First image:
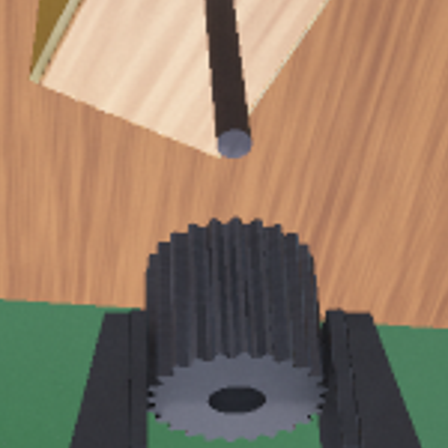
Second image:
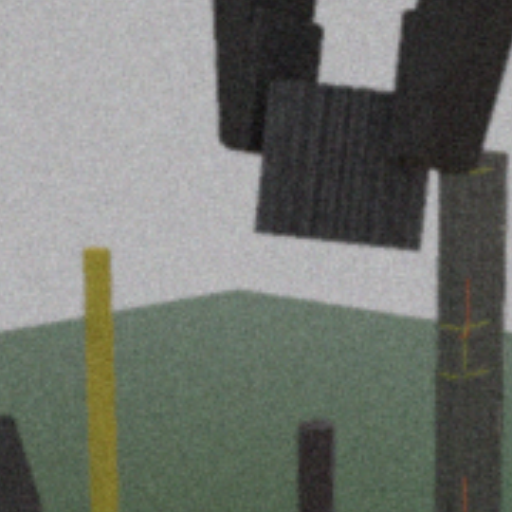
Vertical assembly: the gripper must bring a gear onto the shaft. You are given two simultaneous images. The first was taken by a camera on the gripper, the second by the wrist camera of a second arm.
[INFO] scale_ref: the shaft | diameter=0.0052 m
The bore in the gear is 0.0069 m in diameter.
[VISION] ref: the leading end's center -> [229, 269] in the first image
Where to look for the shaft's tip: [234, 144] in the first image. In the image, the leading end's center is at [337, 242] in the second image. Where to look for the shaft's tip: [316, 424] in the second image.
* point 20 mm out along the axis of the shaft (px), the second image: [315, 276]
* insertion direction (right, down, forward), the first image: [-0.01, -0.69, 0.72]
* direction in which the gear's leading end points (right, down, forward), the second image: [-0.11, 0.99, 0.06]
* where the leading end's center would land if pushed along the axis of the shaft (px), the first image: [219, 154]
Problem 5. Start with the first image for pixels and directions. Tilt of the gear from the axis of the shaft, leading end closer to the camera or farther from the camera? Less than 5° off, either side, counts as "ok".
closer
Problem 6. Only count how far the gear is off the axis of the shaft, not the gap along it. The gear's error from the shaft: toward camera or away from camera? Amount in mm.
Away from camera, 1.6 mm.
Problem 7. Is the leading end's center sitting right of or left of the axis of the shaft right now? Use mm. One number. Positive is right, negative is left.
-2.3
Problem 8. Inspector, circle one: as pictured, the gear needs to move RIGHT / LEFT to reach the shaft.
Right
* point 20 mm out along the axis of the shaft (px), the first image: [243, 235]
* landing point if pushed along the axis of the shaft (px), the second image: [337, 424]
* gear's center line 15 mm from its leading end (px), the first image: [235, 368]
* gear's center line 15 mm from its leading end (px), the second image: [349, 128]
